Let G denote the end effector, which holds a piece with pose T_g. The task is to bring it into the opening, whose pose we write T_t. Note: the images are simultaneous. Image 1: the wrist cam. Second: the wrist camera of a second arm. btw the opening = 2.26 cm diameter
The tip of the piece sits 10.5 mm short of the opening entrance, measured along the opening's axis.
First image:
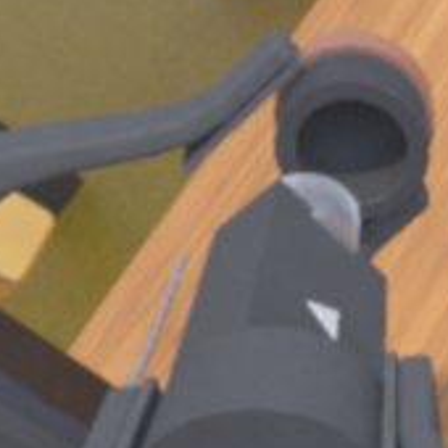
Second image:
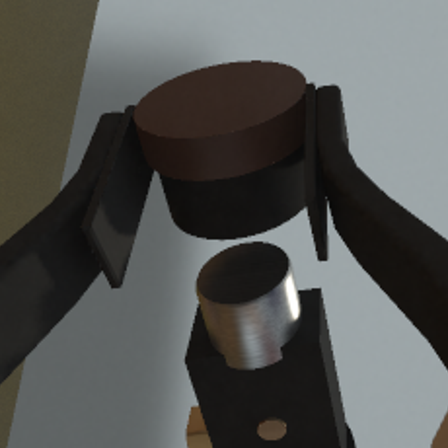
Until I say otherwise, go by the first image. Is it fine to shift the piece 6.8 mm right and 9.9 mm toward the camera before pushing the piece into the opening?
Yes. It's already straight, so go ahead.
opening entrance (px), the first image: (352, 153)
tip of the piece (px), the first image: (309, 216)
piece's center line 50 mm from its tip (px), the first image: (284, 377)
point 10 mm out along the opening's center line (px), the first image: (350, 176)
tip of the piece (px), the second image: (243, 271)
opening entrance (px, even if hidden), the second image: (245, 195)
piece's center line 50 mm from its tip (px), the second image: (284, 434)
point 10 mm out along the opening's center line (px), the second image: (253, 232)
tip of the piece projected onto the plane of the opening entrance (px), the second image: (233, 229)
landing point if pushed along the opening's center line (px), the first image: (313, 191)
